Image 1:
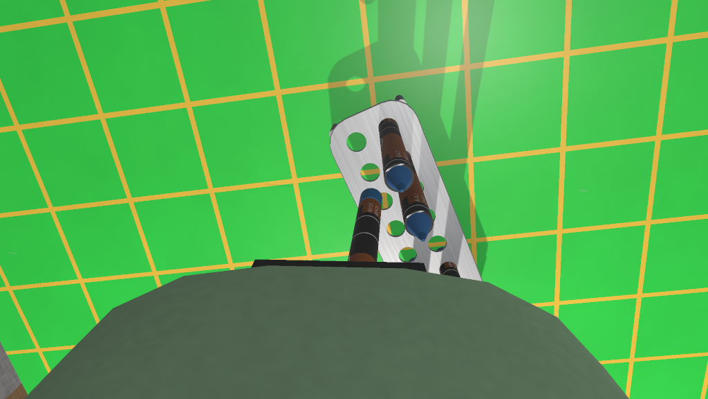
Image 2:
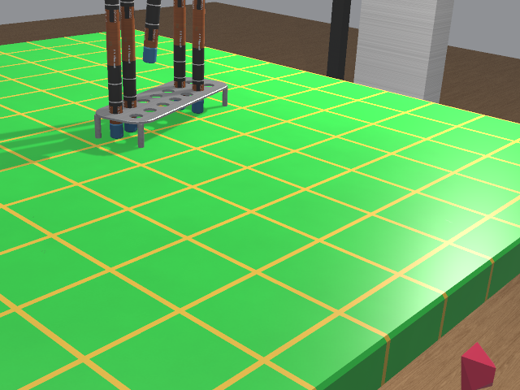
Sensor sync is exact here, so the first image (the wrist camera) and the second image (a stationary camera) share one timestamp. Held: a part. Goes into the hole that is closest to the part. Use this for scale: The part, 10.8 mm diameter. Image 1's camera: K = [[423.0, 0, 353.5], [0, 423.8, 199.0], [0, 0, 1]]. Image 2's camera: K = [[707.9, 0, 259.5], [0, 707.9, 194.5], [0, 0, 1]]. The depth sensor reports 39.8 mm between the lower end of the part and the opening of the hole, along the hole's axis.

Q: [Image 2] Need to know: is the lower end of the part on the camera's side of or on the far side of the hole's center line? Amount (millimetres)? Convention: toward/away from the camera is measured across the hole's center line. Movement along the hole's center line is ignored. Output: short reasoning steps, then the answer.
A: Image 2: leading end at (149, 61), hole at (149, 110)
Image 1: leading end at (371, 197), hole at (370, 172)
Let g be the gap along the axis, d the offset away from image 2's camera, and s the offset to the right in image 2
s ≈ 0.2 mm
In image 2 it looks 38.4 mm out along the axis: 0.96 g + 0.29 d = 38.4
In image 1 it looks 0.4 mm across the axis (right is positive): 0.84 d - 0.54 s = 0.4
Solving: g = 39.8 mm, d = 0.6 mm
Answer: 0.6 mm to the far side

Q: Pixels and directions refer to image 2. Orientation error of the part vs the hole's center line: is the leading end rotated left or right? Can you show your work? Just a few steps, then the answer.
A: Leading end at (149, 61)
30 mm back along its center line: (152, 24)
If it were straight, that would be at (148, 23)
The difference has a component of 3.5 px right
At about 1.29 px/mm, that's 3.5 / 1.29 = 2.7 mm
Its tail end leans asin(2.7 / 30) = 5° that way, so its leading end points left
Answer: Left
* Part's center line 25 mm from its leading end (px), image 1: (368, 220)
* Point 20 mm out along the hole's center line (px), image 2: (149, 86)
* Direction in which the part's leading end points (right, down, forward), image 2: [-0.14, 0.91, 0.39]
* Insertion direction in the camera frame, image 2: [-0.04, 0.92, 0.39]
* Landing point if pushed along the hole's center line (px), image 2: (150, 109)
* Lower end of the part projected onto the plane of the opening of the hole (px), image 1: (371, 173)
